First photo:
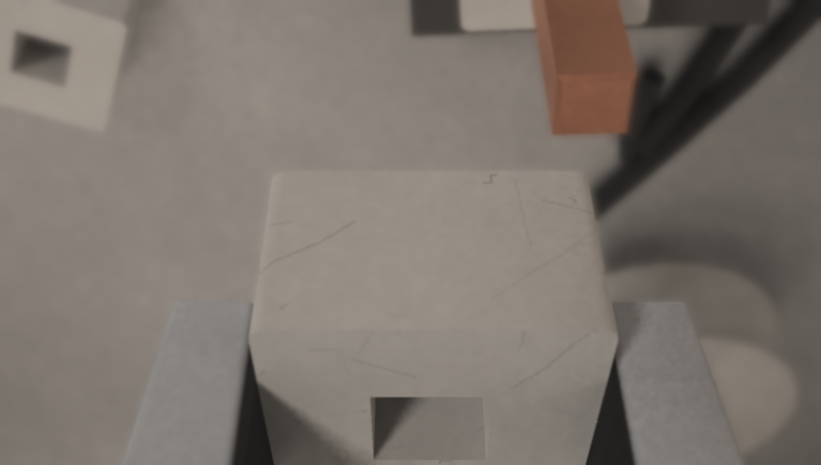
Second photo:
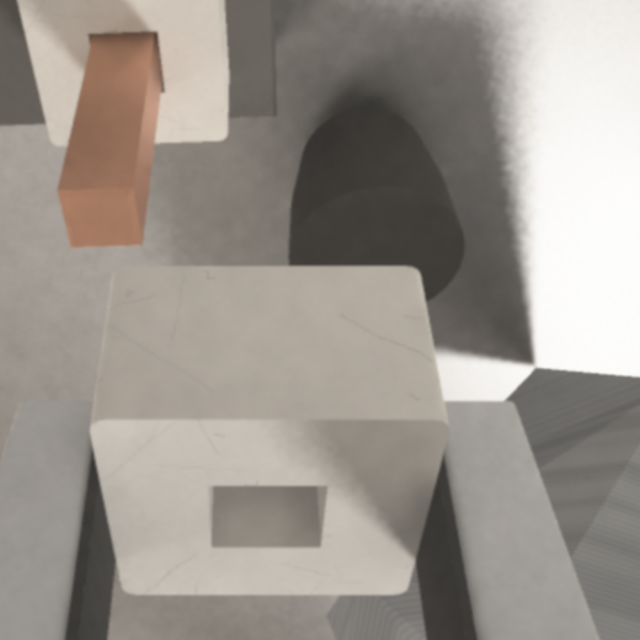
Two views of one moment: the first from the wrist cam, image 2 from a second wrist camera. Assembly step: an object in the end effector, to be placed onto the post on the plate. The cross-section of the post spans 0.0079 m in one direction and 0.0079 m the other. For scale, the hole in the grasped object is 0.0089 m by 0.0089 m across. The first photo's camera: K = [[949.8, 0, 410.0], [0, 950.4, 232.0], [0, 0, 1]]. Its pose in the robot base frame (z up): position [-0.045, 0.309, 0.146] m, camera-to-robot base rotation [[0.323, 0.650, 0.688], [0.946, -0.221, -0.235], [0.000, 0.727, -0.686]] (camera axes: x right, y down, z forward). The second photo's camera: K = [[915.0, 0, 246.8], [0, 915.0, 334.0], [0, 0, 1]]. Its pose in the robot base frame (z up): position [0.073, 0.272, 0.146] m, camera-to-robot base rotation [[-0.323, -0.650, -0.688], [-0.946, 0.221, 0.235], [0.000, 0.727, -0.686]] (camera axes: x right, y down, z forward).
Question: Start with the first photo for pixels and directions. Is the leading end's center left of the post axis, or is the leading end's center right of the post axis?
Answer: Left
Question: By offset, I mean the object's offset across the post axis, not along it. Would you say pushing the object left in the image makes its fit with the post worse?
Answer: Yes
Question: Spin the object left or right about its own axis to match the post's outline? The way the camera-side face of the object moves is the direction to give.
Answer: Left
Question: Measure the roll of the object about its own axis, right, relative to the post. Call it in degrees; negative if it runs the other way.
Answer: 2.4
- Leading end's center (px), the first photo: [428, 272]
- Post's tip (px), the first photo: [594, 108]
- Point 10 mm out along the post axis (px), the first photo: [608, 176]
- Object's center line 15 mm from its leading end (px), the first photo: [430, 421]
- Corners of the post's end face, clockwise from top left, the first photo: [563, 83], [631, 81], [623, 133], [558, 135]
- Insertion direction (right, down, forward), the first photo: [0.00, -0.73, 0.69]
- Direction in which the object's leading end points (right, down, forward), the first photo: [0.00, -0.73, 0.69]
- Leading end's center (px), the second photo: [264, 366]
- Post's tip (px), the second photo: [100, 222]
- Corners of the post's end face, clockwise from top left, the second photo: [63, 198], [127, 196], [136, 245], [74, 247]
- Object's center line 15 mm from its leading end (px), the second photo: [266, 510]
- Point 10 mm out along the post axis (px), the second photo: [89, 287]
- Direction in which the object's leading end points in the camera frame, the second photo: [0.00, -0.73, 0.69]
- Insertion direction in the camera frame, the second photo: [0.00, -0.73, 0.69]
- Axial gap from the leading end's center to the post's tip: 21.2 mm
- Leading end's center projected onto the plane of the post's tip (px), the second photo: [261, 215]
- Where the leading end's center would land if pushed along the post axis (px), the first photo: [425, 115]
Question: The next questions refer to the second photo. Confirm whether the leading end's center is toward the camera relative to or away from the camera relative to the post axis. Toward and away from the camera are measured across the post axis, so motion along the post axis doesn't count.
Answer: Toward
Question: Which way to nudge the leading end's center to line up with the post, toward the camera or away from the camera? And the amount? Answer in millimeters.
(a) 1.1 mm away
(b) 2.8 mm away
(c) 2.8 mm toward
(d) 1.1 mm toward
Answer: b
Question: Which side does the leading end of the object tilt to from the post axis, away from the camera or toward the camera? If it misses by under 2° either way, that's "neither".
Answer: neither
